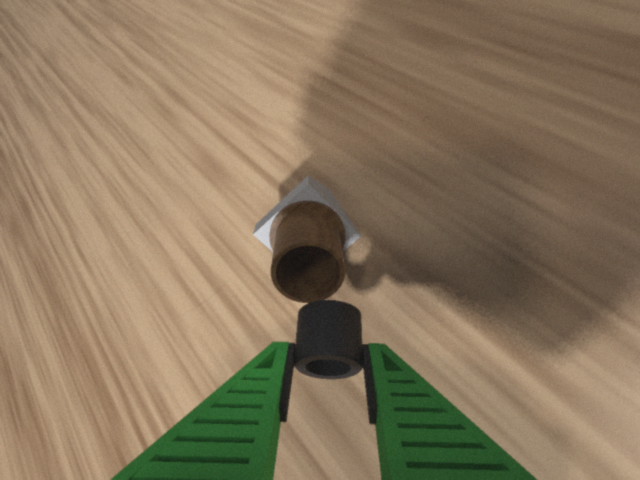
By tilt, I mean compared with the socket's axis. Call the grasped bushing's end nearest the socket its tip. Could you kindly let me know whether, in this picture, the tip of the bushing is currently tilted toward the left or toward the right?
The tip is tilted toward the right.
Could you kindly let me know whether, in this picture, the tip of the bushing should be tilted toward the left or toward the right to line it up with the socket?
The tip should be tilted toward the left.
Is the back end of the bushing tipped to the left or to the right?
left
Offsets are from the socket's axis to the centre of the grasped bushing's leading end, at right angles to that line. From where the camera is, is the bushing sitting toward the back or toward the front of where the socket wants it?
back
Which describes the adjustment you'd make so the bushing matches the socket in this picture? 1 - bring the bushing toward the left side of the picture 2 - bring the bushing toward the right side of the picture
1
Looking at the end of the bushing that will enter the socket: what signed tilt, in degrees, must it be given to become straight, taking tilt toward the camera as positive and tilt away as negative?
-23°
